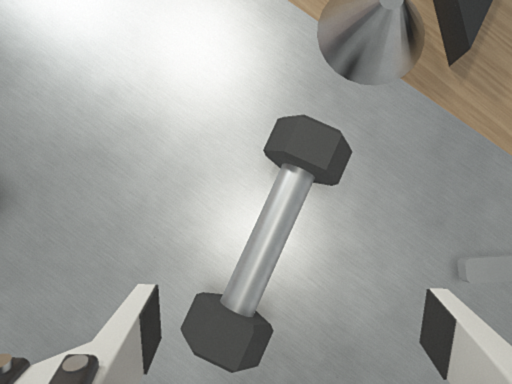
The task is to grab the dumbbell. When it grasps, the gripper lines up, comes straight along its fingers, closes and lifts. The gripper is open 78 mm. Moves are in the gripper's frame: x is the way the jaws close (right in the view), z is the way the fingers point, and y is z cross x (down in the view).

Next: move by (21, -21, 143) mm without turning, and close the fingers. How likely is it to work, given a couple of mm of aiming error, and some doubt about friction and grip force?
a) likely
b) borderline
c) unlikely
c
